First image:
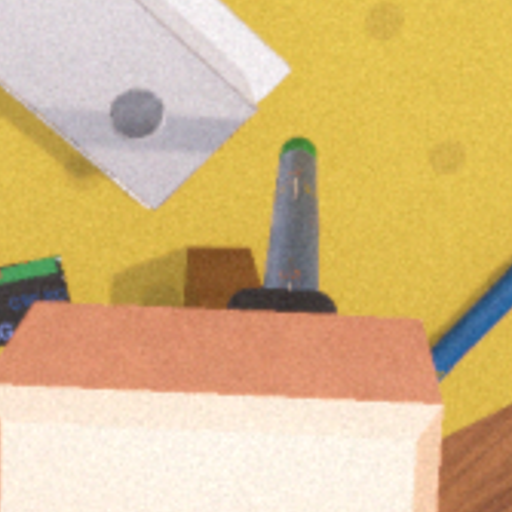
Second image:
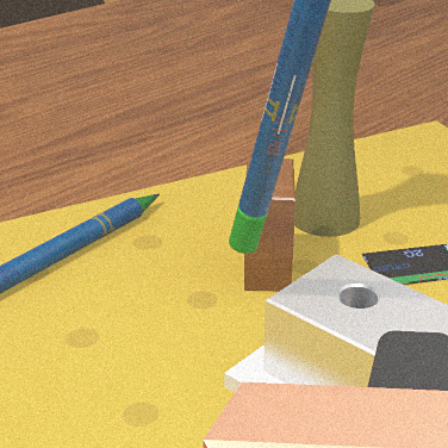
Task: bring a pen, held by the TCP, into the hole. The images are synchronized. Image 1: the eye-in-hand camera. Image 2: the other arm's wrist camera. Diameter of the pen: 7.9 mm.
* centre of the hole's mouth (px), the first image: [137, 115]
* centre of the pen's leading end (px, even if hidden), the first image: [298, 154]
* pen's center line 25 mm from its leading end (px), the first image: [297, 179]
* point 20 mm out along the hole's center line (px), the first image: [143, 150]
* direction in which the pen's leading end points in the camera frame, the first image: [0.01, -0.18, 0.98]
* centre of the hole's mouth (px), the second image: [358, 295]
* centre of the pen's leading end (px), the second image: [242, 245]
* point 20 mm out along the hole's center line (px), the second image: [364, 236]
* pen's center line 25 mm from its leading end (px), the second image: [262, 176]
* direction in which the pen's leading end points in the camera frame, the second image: [-0.33, 0.70, 0.63]
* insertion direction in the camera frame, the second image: [-0.12, 0.84, 0.54]
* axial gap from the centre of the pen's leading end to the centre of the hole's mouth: 14.9 mm
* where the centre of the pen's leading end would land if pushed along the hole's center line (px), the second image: [241, 290]
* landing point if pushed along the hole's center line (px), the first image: [287, 128]
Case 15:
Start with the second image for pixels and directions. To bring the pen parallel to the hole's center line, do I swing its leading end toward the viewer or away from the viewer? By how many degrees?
10 degrees toward
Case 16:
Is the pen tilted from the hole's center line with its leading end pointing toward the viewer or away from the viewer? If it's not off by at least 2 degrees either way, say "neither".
away
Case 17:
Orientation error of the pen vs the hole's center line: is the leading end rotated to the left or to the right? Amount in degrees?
12 degrees left
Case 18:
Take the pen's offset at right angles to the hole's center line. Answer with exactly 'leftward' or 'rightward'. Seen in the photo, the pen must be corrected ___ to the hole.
rightward
